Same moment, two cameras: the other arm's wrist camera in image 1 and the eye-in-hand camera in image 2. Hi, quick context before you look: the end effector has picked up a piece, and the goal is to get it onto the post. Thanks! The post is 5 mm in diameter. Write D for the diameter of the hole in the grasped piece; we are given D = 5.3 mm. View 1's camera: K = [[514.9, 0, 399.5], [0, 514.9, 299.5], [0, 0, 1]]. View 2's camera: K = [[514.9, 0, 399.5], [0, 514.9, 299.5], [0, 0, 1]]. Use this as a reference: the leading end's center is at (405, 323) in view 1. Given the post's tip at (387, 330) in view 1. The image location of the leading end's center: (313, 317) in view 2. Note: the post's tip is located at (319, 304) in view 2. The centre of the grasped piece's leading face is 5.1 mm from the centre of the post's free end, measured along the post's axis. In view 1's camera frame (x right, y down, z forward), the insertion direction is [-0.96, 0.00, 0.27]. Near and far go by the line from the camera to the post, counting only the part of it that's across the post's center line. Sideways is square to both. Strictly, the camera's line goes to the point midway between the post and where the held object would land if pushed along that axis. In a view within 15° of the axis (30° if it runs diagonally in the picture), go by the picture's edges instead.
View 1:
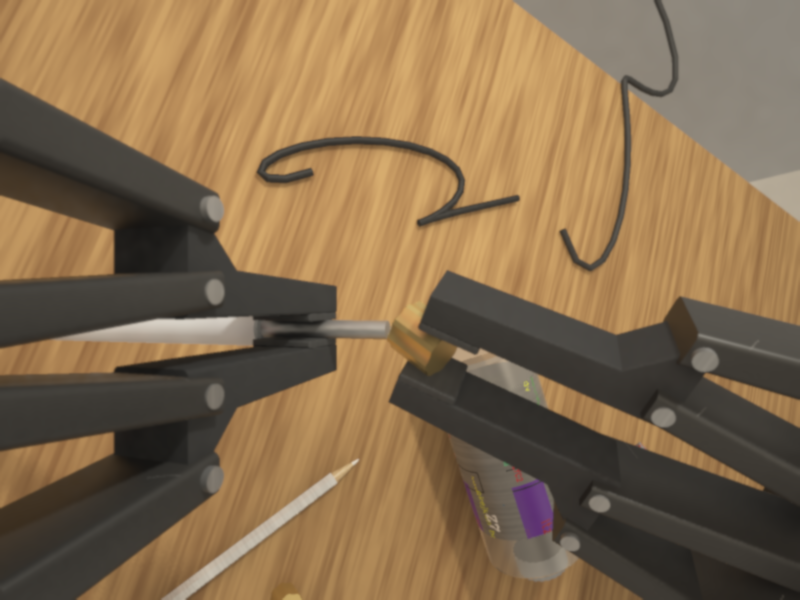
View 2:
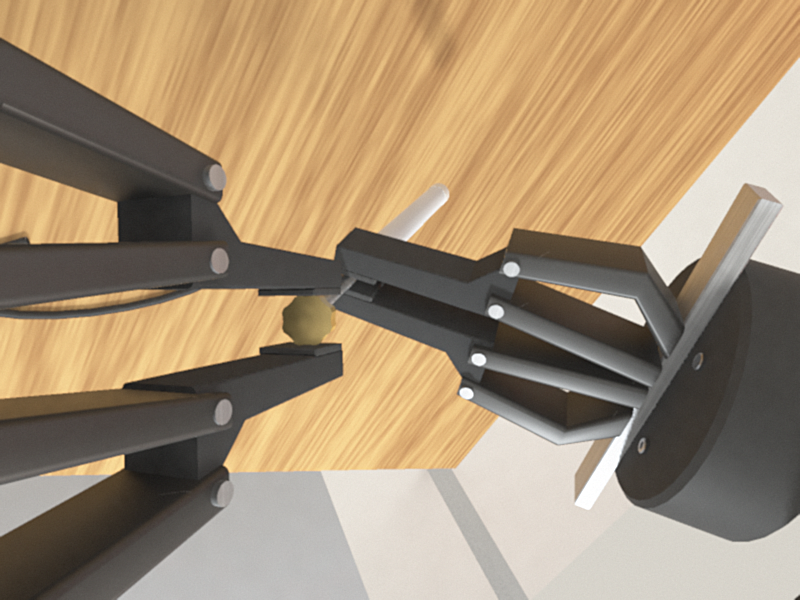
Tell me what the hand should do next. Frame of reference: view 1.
Tilt the piece's tail end 32° up in the image and 15° away from the camera, pivoting on its leading end. Move the piece 0.2 cm down in the image and 0.1 cm away from the camera. Then push it straight on.
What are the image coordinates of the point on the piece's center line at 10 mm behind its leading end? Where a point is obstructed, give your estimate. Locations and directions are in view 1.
(434, 345)
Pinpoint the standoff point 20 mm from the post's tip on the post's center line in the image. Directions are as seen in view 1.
(462, 331)
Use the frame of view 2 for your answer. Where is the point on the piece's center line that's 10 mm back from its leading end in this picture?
(308, 319)
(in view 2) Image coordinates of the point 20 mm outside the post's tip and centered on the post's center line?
(284, 337)
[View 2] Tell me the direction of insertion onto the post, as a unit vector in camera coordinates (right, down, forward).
[0.35, -0.44, 0.83]
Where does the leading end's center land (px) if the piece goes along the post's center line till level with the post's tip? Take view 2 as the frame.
(321, 310)
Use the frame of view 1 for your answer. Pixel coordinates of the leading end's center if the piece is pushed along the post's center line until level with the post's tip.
(386, 323)
